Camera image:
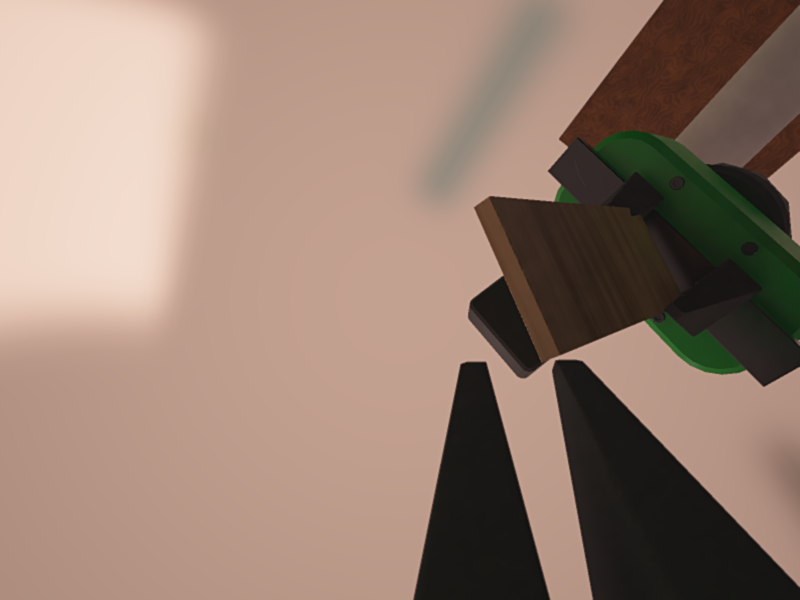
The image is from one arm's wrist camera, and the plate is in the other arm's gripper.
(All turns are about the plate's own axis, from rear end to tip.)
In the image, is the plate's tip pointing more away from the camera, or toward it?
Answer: toward
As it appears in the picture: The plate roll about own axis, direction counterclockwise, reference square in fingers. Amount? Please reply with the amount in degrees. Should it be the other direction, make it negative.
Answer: -16
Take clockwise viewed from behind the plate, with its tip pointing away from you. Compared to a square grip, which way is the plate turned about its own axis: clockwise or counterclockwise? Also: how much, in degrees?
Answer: 16° counterclockwise
